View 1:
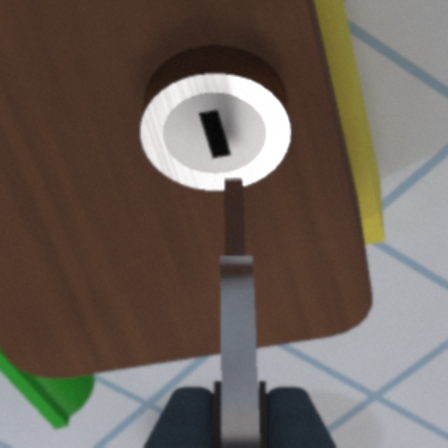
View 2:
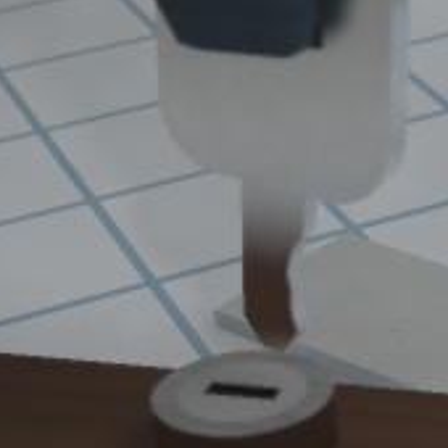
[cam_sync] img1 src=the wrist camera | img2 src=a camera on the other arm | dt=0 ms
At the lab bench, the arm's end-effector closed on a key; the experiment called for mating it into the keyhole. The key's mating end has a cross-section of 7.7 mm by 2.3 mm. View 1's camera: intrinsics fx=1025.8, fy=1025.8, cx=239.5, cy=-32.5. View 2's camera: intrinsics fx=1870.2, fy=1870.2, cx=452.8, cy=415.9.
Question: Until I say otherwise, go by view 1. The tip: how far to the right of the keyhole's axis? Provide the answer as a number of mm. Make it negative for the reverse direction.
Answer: 2.4
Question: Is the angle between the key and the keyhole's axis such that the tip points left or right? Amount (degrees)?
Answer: left, 1°
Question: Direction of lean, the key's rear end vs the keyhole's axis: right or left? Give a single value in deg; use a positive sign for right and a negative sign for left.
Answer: 1
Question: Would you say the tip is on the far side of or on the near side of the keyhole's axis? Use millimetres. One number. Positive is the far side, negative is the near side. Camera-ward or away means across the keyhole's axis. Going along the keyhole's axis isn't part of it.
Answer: 3.8
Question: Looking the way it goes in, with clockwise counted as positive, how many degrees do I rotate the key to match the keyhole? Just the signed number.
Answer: -13
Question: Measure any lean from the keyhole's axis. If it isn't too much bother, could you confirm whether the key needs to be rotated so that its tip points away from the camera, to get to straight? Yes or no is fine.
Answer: Yes
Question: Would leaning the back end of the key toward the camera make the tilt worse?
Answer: No
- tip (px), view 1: [233, 183]
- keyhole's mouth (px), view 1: [215, 134]
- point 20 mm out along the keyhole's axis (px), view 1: [212, 248]
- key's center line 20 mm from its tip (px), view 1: [236, 317]
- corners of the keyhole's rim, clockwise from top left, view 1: [197, 112], [217, 108], [231, 155], [212, 158]
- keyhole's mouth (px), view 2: [242, 391]
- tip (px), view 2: [280, 345]
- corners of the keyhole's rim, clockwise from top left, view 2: [212, 382], [282, 388], [273, 400], [203, 393]
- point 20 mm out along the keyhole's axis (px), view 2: [222, 216]
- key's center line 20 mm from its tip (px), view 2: [279, 168]
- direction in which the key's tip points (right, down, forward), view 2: [-0.04, 0.86, 0.50]
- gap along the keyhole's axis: 5.1 mm
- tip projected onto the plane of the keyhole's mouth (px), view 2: [285, 388]
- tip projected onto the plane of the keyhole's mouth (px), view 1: [233, 156]
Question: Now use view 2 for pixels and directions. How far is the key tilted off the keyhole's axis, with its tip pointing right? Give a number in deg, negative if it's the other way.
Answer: -5
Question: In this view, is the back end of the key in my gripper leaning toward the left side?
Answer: No
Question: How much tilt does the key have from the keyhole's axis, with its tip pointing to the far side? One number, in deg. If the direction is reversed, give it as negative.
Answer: 2
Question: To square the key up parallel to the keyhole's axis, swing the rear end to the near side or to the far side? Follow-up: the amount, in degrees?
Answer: far side, 2°
